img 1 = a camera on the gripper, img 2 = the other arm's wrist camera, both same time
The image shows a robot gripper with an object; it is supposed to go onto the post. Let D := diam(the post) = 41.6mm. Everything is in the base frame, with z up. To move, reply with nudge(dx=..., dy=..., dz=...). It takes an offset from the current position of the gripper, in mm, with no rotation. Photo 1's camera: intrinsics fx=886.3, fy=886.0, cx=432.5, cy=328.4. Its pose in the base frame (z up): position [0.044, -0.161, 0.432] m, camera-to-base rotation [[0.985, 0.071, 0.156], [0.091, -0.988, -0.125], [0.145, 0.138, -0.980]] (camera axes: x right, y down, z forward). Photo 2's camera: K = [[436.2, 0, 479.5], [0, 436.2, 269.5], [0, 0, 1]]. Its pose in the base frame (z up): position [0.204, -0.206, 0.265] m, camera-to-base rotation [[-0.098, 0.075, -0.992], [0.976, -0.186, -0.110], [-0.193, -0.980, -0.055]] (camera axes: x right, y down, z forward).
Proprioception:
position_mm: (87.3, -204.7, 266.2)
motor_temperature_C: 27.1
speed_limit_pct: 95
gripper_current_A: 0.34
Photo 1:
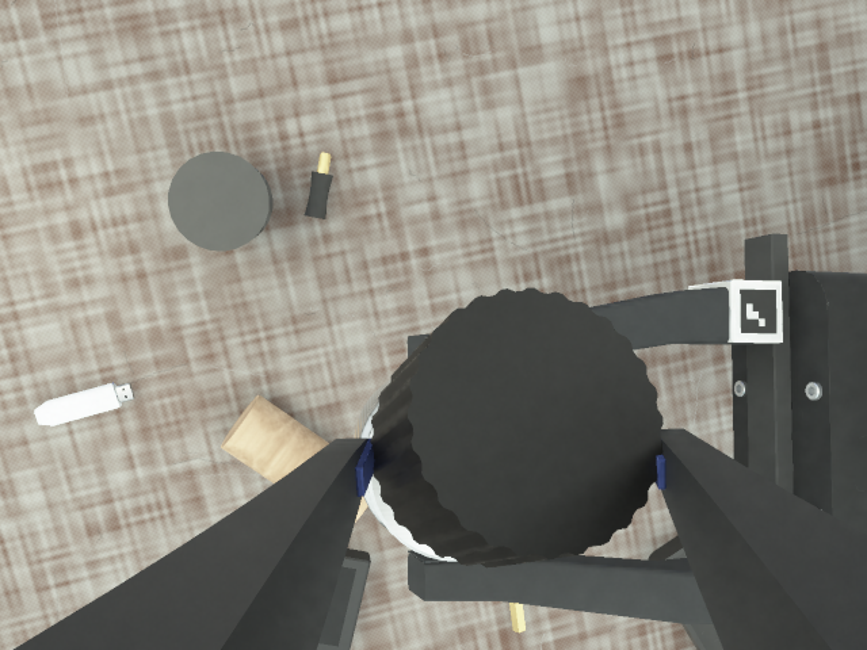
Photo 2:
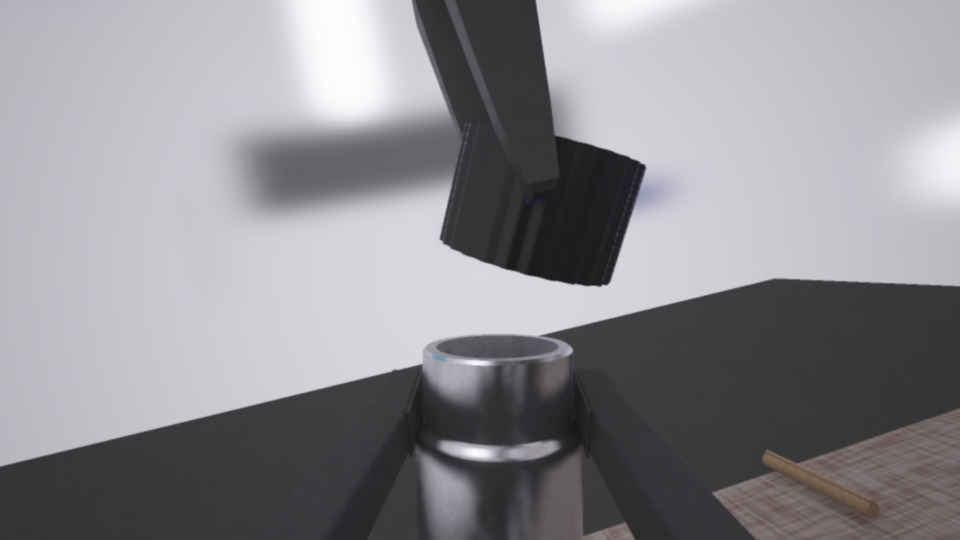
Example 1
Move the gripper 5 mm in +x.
nudge(dx=5.0, dy=0.0, dz=0.0)
